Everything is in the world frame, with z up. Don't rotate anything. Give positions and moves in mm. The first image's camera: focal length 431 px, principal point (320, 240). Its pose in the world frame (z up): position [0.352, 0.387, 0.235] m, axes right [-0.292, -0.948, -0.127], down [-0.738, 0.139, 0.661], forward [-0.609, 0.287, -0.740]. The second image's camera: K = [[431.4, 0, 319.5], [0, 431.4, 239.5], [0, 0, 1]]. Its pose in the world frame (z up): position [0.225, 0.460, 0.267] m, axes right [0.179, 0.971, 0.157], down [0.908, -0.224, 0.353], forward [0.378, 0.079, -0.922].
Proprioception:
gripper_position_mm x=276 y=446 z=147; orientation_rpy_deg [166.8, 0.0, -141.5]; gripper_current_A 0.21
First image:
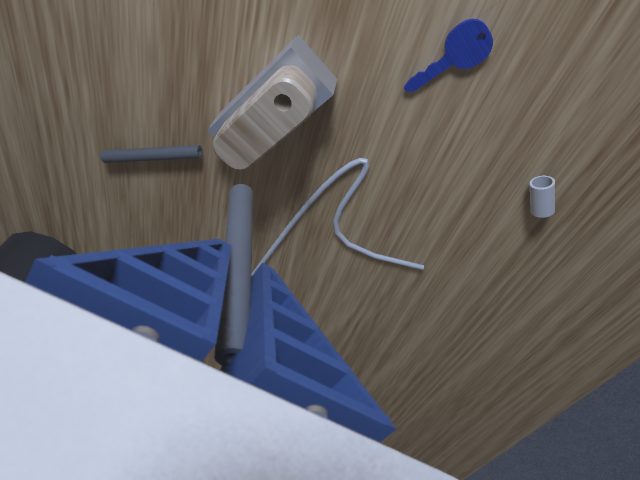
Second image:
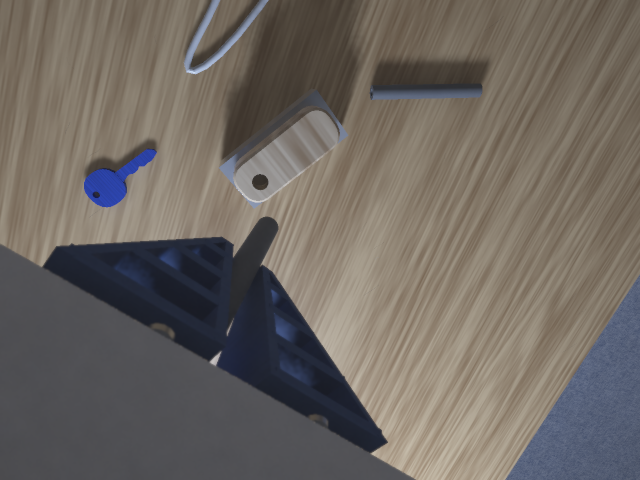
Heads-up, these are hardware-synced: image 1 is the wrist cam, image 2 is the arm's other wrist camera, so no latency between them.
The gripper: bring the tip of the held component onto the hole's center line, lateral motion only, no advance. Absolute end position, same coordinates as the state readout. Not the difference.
x=276 y=445 z=147

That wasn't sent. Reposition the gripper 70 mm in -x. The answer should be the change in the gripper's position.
x=-70 y=0 z=0
